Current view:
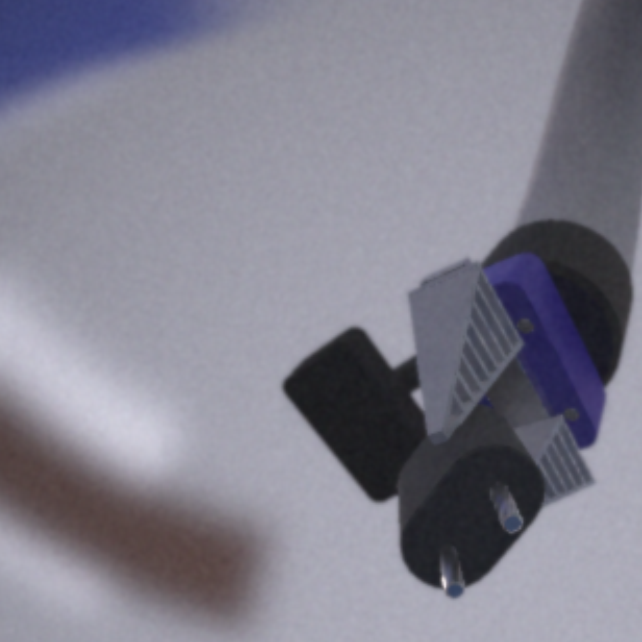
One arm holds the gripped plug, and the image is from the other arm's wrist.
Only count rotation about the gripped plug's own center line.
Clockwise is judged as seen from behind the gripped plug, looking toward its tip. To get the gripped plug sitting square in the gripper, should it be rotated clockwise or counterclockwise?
counterclockwise
